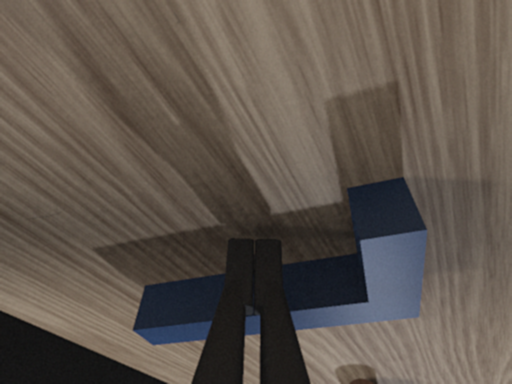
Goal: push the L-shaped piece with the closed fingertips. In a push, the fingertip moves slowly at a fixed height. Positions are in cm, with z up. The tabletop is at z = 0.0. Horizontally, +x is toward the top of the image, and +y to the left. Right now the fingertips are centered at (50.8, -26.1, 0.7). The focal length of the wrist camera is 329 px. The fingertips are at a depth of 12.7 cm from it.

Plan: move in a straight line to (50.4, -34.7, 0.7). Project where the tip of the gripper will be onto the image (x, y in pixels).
(473, 254)

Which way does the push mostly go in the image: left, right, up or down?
right

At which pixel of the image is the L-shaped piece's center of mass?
(292, 288)

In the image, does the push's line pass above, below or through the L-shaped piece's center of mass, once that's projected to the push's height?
Above it

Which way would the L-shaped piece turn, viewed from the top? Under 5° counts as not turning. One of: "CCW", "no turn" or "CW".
CW

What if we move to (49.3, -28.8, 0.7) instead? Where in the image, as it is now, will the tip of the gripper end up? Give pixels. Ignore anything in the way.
(319, 266)

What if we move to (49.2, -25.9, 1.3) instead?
(250, 281)
